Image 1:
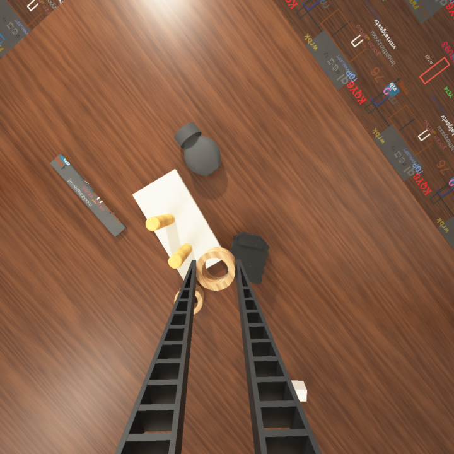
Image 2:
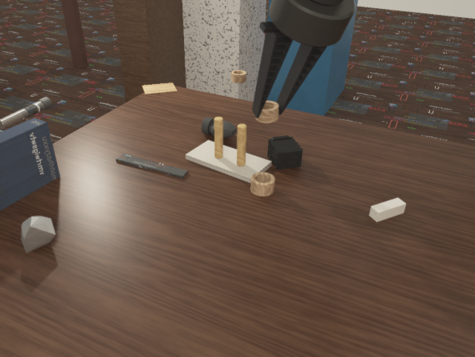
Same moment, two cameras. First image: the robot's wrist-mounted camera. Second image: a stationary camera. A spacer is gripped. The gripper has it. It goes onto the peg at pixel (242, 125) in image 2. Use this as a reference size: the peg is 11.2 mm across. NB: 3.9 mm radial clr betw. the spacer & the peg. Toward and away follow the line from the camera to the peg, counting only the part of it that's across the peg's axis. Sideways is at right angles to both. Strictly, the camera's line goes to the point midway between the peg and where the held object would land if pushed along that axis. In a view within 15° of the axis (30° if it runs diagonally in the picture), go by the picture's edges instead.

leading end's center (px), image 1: (217, 265)
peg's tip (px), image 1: (175, 262)
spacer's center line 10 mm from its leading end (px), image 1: (216, 268)
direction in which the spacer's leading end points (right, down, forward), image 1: [0.11, -0.10, 0.99]
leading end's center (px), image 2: (267, 117)
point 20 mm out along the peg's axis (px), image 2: (242, 110)
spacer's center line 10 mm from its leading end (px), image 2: (267, 110)
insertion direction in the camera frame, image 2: [-0.02, 0.84, 0.54]
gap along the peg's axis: 4.0 mm
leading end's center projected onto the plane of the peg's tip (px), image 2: (266, 120)
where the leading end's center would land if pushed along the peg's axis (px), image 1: (218, 263)
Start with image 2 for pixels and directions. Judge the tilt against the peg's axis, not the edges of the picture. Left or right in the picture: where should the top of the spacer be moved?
Right
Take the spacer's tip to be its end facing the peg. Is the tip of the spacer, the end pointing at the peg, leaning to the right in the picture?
Yes
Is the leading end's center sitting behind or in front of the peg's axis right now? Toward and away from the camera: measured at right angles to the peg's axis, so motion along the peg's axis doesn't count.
behind
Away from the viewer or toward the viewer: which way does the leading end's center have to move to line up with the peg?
toward
